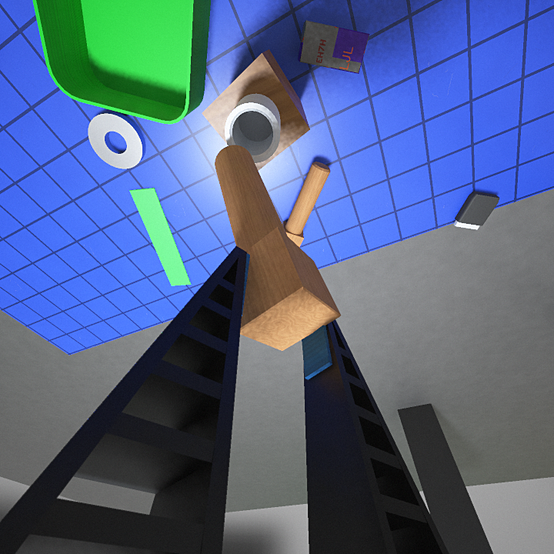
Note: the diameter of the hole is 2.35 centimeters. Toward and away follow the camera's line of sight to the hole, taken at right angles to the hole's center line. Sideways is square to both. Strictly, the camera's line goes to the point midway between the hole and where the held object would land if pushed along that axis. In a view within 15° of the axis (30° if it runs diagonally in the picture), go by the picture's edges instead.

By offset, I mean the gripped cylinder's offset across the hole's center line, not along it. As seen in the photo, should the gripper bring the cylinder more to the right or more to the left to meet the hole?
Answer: It should bring it more to the right.
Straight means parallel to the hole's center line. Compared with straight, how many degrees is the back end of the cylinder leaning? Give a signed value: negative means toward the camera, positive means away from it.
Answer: +2°
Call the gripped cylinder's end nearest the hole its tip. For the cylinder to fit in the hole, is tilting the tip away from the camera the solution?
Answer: Yes
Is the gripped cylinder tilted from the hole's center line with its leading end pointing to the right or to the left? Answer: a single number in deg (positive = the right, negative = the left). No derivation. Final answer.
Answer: -19
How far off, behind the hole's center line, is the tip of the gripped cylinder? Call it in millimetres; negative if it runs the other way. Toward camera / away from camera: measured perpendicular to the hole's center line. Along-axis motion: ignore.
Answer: 17.4
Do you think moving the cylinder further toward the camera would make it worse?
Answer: No
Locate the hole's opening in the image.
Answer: (252, 134)
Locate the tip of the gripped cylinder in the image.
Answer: (233, 162)
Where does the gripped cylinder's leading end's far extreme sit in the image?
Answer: (228, 176)
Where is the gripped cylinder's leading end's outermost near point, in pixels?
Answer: (238, 147)
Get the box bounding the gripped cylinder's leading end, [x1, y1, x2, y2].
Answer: [217, 147, 248, 176]
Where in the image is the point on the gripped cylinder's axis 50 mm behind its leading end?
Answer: (251, 213)
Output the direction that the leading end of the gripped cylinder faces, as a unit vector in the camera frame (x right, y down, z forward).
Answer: [-0.27, -0.73, 0.62]
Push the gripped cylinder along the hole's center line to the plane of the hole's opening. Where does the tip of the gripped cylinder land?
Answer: (234, 159)
